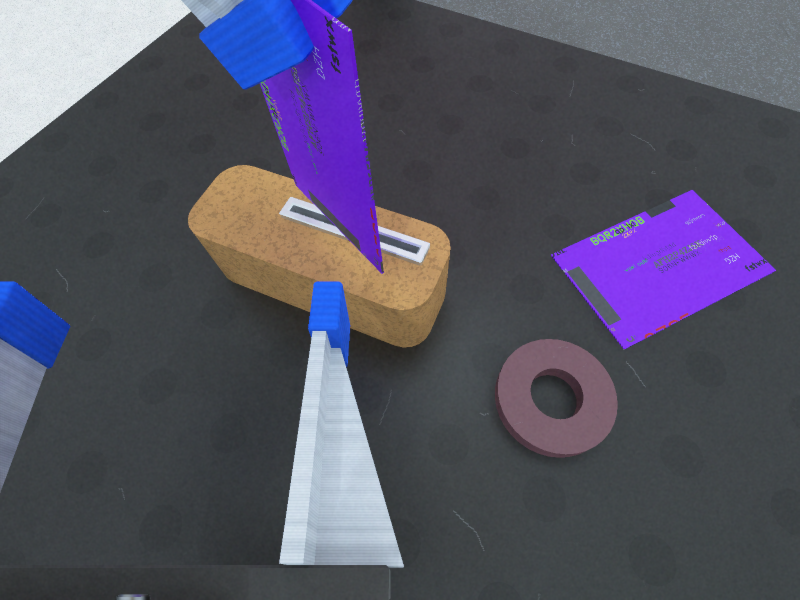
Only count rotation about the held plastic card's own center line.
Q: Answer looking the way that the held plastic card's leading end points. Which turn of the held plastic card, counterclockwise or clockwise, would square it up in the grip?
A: counterclockwise
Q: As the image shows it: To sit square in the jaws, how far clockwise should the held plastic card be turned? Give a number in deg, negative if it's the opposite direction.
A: -26
